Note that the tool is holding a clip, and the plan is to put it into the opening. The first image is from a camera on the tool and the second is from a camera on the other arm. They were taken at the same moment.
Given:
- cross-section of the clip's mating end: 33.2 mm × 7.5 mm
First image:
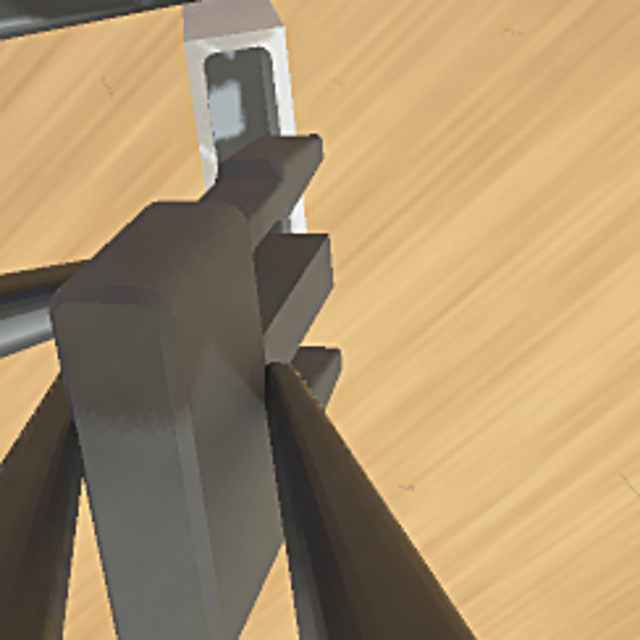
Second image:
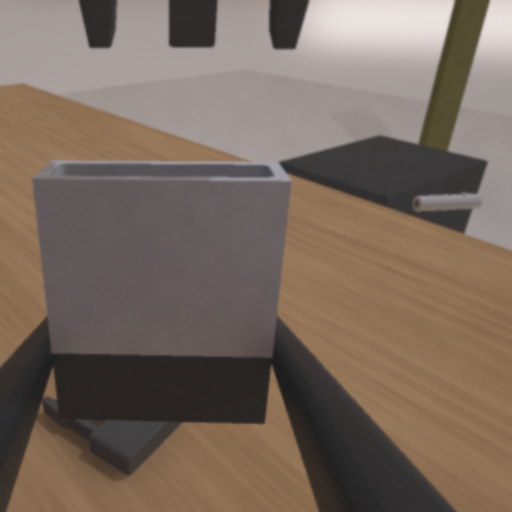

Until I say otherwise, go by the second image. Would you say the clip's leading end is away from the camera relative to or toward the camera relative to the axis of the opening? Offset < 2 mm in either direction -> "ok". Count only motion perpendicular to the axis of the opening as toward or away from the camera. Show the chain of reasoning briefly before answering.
The second image: leading end at (191, 38), opening at (162, 170)
The first image: leading end at (301, 258), opening at (252, 180)
Let g be the gap along the axis, d the offset away from the second image's camera, and s the offset to the right in the second image
s ≈ 4.3 mm
In the second image it looks 19.0 mm out along the axis: 0.97 g + 0.23 d - 0.01 s = 19.0
In the first image it looks 3.7 mm across the axis (right is positive): 1.0 d - 0.07 s = 3.7
Solving: g = 18.7 mm, d = 4.0 mm
Answer: Away

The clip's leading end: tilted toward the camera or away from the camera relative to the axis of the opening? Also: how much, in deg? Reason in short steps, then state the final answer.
If it were straight, the clip would be seen about 90° from end-on
It's seen about 68° from end-on
Its rear end leans 90 - 68 = 22° toward the camera, so its leading end points away from the camera
Answer: Away, 22°

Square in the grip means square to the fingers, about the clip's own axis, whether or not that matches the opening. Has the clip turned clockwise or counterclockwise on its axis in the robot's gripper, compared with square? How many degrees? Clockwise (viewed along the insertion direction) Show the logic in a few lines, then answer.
Across its leading end, its midline runs from (91, 37) to (293, 38)
Square in the fingers, that would run from (94, 31) to (294, 44)
So it's rolled about 8° counterclockwise
Answer: Counterclockwise, 8°
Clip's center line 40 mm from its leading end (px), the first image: (180, 438)
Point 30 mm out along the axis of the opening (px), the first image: (271, 265)
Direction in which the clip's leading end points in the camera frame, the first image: [0.35, -0.43, 0.83]
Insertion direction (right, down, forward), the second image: [0.00, 0.90, 0.45]
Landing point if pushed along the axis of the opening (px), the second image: (189, 164)
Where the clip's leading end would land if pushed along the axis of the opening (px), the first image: (286, 206)

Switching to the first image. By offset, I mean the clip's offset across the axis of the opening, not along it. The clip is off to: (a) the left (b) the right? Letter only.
b

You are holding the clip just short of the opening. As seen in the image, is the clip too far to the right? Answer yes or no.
Yes
